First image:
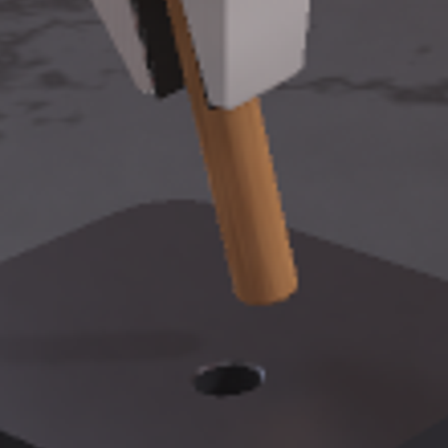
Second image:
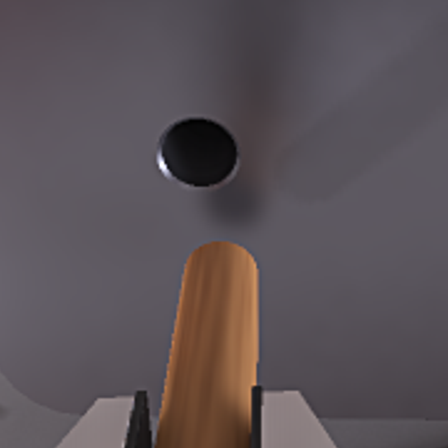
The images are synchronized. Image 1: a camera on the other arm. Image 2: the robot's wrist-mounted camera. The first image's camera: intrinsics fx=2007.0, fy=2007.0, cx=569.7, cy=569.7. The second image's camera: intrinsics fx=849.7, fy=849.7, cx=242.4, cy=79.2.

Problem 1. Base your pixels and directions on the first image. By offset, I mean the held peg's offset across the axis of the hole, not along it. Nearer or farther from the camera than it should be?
farther
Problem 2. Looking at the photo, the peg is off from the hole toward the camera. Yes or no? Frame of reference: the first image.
No
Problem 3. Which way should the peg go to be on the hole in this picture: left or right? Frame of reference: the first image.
left
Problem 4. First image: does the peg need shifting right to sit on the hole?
no
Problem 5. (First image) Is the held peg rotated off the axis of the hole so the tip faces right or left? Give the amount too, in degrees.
right, 6.1°
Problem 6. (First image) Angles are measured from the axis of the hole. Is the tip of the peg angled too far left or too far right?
Too far right
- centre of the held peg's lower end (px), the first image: [267, 293]
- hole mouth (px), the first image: [227, 378]
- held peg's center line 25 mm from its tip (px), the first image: [228, 121]
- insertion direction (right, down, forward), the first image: [0.01, 0.83, 0.55]
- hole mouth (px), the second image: [198, 155]
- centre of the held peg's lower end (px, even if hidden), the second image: [221, 271]
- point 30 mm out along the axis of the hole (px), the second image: [156, 314]
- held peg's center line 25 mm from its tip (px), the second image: [208, 415]
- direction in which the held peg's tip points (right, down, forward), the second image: [0.02, -0.30, 0.95]
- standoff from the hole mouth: 7 mm
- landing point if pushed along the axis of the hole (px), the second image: [227, 236]
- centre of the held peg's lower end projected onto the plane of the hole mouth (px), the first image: [272, 341]
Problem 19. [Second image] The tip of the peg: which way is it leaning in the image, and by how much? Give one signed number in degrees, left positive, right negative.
2.0°
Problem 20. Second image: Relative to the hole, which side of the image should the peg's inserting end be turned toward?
Right
